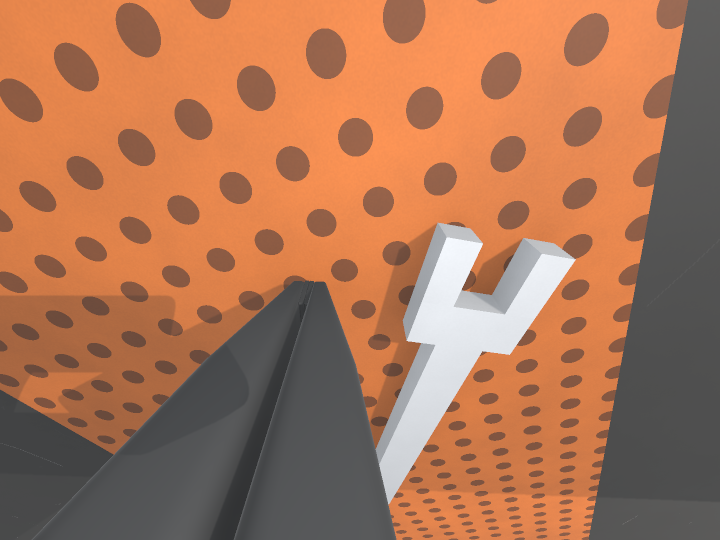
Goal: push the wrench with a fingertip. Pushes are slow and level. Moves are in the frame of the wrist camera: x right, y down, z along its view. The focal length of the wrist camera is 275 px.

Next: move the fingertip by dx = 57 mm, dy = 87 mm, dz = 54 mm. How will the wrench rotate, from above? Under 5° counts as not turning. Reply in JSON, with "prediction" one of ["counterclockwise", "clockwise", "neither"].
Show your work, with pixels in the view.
The push goes from (311, 297) to (422, 432).
In the view, it goes mostly down.
The center of mass is at (412, 419).
The push's line passes through the center of mass.
Pushing down, through the center of mass, slides it with almost no turn.
Answer: {"prediction": "neither"}
